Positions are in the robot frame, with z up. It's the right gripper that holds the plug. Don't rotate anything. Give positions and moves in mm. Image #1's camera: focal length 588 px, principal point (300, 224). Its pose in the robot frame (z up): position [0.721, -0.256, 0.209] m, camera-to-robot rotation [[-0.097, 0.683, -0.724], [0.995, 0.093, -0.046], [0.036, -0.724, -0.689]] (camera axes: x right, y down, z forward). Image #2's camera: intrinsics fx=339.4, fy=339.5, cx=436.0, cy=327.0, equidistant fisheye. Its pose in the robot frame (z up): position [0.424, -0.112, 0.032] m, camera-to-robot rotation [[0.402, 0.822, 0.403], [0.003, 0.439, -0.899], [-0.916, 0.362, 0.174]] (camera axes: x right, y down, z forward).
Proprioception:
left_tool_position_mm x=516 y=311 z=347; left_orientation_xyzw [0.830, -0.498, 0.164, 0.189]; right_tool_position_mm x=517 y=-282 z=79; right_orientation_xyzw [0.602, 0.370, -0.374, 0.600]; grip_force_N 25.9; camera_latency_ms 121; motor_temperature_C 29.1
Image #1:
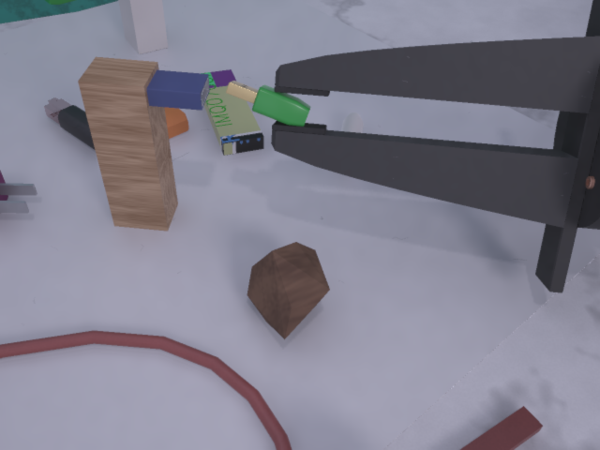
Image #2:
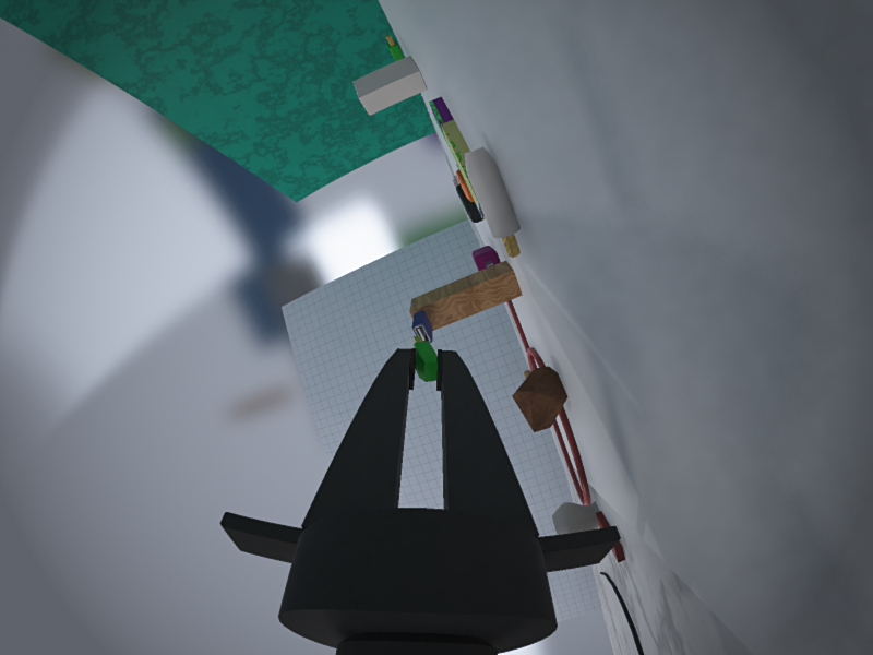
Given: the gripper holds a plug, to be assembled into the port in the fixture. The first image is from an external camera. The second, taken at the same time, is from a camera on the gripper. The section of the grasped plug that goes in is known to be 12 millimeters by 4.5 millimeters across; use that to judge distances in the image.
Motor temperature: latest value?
29.1 C
